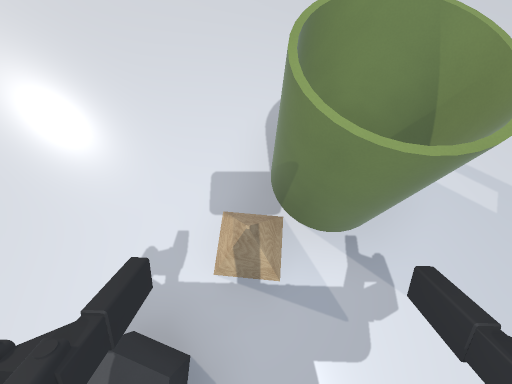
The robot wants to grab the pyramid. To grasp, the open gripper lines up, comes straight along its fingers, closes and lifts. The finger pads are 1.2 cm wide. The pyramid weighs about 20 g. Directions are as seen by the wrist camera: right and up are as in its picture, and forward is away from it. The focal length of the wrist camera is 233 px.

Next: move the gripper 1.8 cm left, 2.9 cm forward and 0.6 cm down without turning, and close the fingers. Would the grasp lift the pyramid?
No.
